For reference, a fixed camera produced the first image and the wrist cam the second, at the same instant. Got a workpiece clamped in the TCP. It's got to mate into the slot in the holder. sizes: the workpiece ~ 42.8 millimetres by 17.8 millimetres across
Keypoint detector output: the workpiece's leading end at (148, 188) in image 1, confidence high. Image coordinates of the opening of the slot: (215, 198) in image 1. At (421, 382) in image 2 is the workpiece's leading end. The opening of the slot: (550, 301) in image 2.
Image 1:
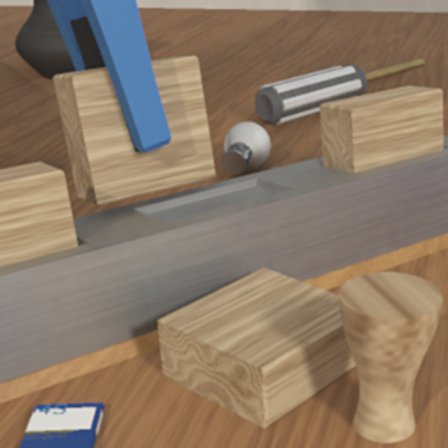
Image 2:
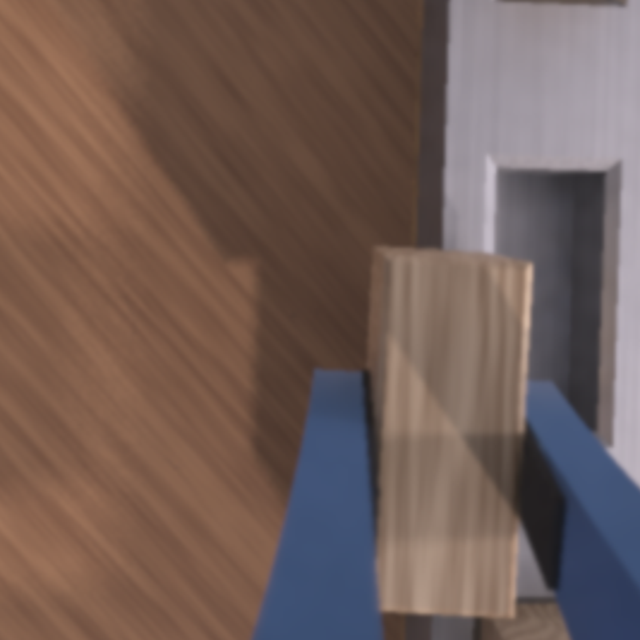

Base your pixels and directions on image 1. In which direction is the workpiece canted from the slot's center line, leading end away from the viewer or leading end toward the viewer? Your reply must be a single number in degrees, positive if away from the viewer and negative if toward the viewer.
-4

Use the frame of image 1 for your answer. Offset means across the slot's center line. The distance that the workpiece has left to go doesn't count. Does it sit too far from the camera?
Yes.

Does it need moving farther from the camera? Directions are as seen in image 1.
No.

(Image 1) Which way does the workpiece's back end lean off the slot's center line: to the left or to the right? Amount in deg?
left, 2 degrees

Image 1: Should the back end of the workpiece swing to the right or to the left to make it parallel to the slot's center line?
right

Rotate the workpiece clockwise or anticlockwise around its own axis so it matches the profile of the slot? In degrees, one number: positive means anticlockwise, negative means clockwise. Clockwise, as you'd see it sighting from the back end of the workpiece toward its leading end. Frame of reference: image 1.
1
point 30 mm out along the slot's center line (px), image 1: (204, 105)
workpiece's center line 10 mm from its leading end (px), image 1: (142, 159)
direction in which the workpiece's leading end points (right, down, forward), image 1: [0.12, 0.94, 0.33]
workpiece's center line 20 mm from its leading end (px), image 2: (433, 406)
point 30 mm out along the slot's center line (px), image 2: (614, 320)
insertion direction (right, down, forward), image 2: [-0.06, -0.02, 1.00]
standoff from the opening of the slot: 2.7 mm
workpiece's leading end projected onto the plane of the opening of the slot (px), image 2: (418, 379)
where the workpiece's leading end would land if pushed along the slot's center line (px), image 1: (149, 196)
